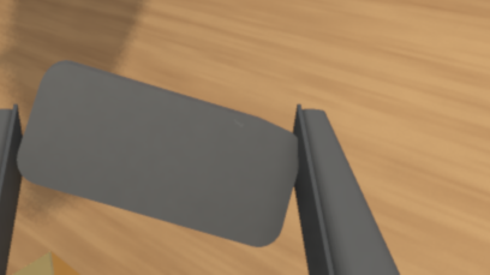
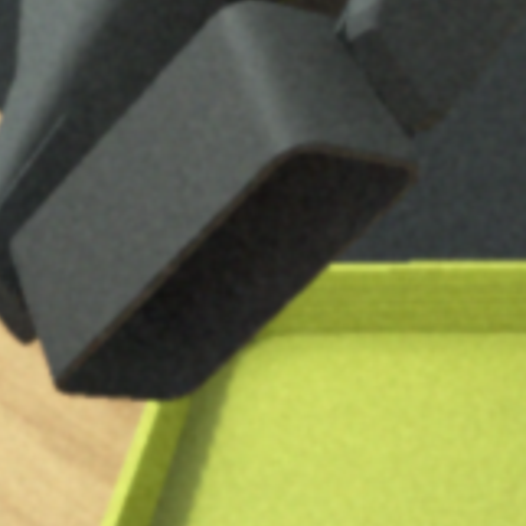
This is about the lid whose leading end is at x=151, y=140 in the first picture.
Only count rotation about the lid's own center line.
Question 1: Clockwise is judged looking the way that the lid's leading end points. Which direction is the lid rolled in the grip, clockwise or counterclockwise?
Clockwise
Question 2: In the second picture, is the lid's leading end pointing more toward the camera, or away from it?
Toward
